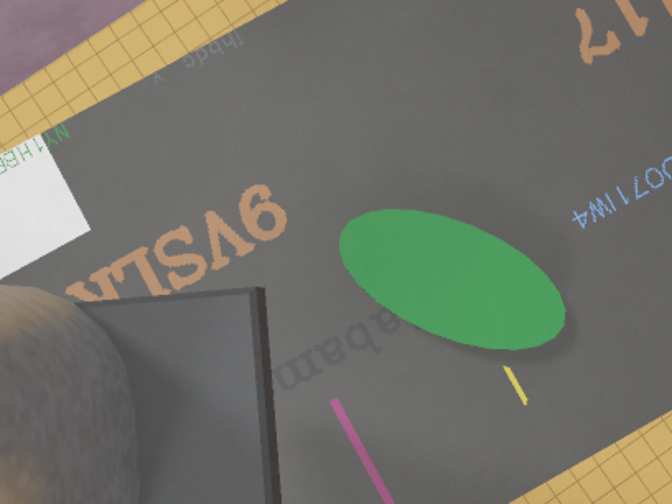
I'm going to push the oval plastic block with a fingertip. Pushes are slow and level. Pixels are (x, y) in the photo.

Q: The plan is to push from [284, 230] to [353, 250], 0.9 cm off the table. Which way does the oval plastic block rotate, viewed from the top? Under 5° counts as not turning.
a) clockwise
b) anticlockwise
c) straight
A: c
